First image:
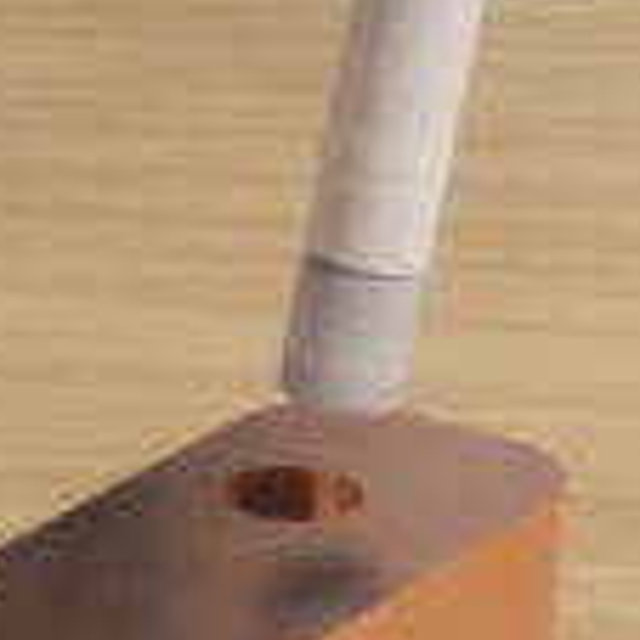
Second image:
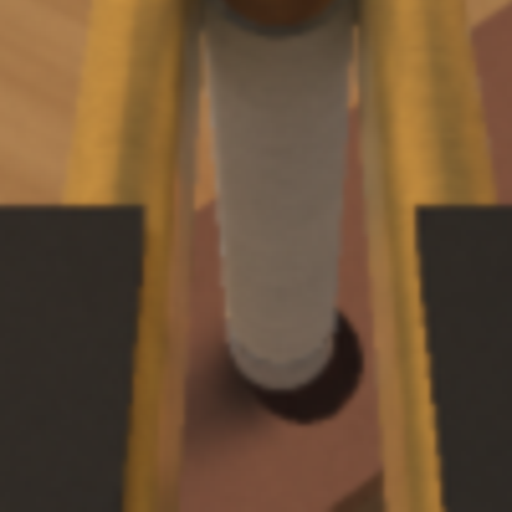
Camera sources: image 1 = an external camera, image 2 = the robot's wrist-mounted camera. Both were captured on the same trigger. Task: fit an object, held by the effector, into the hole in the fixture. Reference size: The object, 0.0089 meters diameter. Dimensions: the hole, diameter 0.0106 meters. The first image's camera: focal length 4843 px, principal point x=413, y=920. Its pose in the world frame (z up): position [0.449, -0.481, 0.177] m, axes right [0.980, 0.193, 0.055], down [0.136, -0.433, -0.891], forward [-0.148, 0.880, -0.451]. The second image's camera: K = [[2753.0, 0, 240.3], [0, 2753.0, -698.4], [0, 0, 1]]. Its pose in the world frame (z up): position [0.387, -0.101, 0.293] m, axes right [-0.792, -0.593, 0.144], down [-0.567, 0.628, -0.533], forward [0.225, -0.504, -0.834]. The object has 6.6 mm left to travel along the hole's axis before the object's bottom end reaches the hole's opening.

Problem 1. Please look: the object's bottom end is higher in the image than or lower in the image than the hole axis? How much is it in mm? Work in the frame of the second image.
0 mm
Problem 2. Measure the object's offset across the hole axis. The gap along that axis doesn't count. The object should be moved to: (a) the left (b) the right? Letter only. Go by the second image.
b
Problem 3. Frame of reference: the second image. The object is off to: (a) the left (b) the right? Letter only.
a
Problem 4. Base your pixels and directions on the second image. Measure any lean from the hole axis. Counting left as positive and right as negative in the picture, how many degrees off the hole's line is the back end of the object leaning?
9°
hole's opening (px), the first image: x=290, y=493
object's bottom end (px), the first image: x=335, y=405
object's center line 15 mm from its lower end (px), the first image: x=375, y=203
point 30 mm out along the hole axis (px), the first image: x=310, y=89
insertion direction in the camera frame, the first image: [-0.06, 0.89, 0.45]
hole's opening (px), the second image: x=302, y=359
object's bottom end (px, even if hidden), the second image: x=280, y=336
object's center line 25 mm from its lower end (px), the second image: x=280, y=264
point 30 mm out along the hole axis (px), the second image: x=366, y=276
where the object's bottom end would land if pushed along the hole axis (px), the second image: x=269, y=352
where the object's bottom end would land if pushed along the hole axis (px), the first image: x=330, y=491
